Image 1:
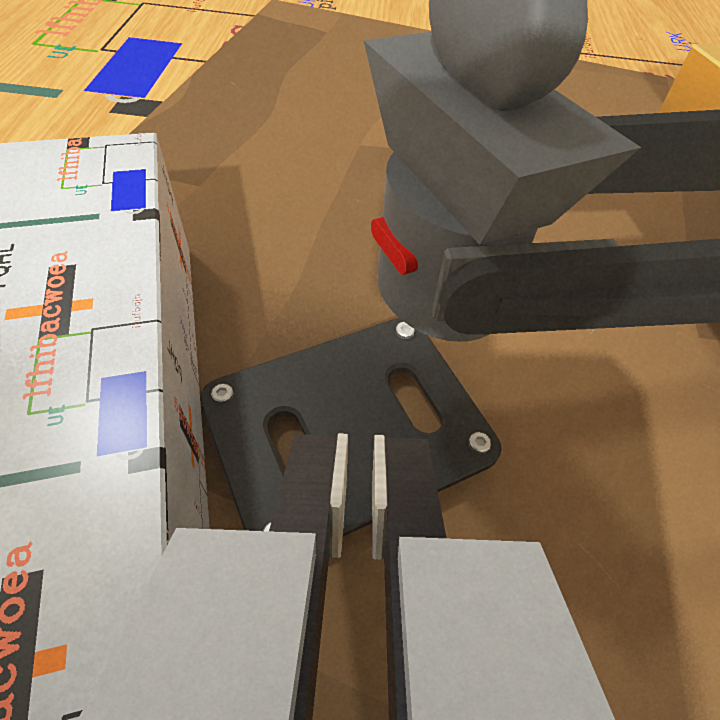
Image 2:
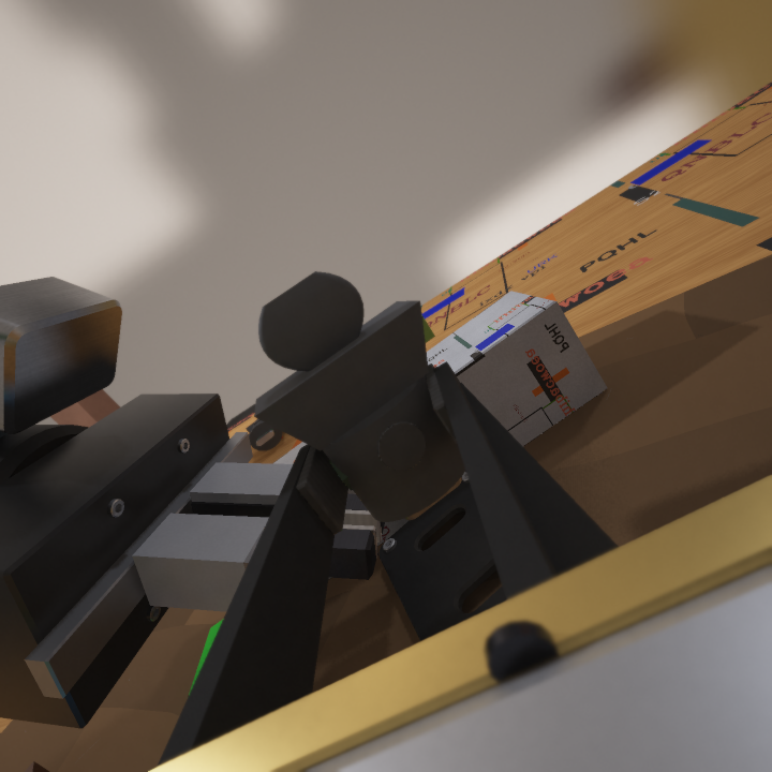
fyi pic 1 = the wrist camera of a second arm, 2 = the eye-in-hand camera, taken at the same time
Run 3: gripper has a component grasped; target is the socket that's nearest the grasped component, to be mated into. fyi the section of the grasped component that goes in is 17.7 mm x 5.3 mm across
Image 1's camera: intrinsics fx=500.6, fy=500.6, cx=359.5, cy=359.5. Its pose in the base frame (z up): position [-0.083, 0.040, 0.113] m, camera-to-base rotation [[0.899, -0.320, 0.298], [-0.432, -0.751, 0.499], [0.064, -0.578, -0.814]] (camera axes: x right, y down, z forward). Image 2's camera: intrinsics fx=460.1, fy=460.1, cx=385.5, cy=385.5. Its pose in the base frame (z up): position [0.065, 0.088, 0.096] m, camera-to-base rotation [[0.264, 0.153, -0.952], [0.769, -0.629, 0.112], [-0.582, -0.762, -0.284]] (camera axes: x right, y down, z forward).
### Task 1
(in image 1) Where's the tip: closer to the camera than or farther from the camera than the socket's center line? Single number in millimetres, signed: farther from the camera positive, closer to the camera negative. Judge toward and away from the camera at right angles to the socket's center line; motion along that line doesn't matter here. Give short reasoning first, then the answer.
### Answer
Image 1: tip at (435, 308), socket at (415, 396)
Image 2: tip at (433, 498), socket at (486, 581)
Let g be the gap along the axis, d the offset away from image 1's camera, and s the offset to the right in image 1
s ≈ -1.1 mm
In image 1 it looks 18.6 mm out along the axis: 0.54 g + 0.84 d + 0.01 s = 18.6
In image 2 it looks 21.8 mm out along the axis: 0.75 g - 0.44 d - 0.49 s = 21.8
Solving: g = 30.0 mm, d = 2.9 mm
Answer: 2.9
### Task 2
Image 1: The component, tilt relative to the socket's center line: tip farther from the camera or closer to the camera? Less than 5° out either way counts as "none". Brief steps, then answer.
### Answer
If it were straight, the component would be seen about 43° from end-on
It's seen about 45° from end-on
Its rear end leans 45 - 43 = 2° farther from the camera, so its tip points closer to the camera
Answer: none
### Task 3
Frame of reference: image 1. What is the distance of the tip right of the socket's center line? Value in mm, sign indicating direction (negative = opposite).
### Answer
-1.1
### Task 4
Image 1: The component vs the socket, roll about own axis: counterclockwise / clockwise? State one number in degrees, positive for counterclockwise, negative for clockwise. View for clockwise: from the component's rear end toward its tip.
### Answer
-1
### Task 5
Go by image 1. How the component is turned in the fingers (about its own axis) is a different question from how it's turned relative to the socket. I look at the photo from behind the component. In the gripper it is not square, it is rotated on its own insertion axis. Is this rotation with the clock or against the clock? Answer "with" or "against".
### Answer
against
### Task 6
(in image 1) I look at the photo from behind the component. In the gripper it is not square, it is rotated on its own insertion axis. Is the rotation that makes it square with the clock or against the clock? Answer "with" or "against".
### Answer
with
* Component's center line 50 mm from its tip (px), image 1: (496, 35)
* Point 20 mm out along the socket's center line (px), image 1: (429, 349)
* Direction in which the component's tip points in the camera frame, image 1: [-0.04, 0.62, 0.78]
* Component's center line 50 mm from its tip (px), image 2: (316, 329)
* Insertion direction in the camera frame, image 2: [0.58, 0.76, 0.28]
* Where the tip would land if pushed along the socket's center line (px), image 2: (496, 576)
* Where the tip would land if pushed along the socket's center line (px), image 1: (413, 386)
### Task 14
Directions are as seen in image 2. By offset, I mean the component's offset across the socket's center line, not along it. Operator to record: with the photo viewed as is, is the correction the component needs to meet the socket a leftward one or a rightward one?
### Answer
Leftward
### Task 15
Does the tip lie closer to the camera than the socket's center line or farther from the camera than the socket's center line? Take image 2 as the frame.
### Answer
Closer
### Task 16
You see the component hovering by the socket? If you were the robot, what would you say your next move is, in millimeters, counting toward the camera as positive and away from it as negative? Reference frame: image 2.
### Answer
-1.0 mm
